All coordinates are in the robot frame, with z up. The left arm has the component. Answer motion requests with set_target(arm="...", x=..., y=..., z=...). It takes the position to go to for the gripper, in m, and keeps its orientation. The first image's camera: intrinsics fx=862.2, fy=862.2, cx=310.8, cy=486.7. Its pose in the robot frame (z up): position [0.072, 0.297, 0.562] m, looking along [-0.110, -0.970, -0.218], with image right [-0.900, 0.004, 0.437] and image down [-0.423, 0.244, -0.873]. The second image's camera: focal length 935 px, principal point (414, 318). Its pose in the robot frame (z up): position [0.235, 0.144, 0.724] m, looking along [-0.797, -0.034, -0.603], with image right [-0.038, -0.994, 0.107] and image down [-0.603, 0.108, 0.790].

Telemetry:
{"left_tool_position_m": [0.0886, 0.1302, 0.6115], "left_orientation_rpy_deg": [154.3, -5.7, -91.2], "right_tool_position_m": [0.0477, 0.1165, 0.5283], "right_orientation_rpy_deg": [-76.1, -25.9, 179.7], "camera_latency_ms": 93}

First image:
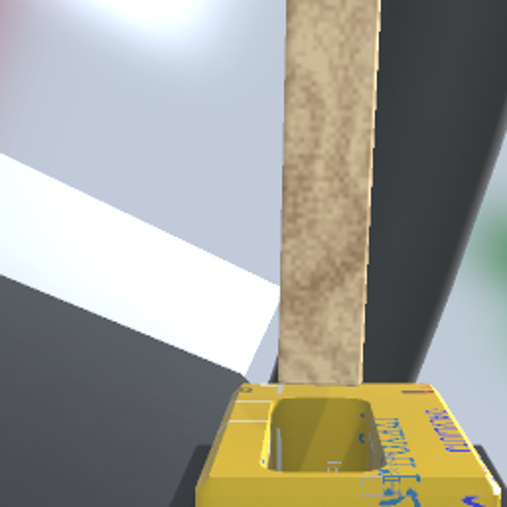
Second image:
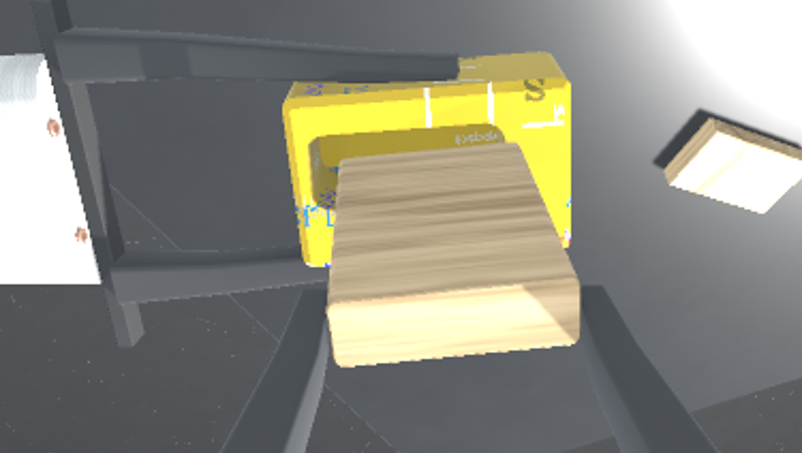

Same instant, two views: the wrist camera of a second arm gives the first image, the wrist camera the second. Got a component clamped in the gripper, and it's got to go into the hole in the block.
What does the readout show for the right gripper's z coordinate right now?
0.5283
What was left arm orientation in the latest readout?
[154.3, -5.7, -91.2]
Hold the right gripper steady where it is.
set_target(arm="right", x=0.0477, y=0.1165, z=0.5283)
